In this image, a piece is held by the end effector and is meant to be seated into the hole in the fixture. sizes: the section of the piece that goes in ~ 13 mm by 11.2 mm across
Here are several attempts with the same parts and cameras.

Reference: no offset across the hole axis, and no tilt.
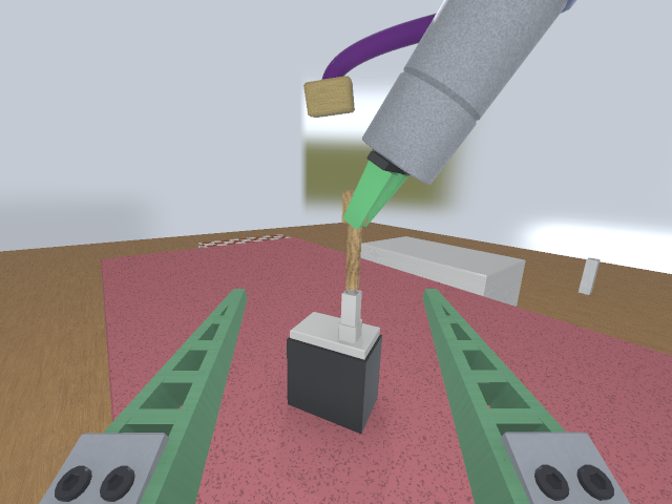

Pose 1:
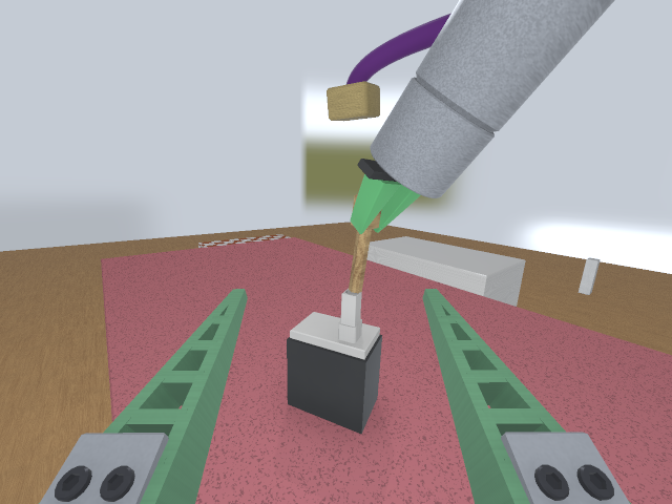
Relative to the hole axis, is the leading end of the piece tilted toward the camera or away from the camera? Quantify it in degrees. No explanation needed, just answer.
2° away
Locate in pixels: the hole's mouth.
x=352, y=292
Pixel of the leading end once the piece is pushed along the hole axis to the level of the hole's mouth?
x=355, y=291
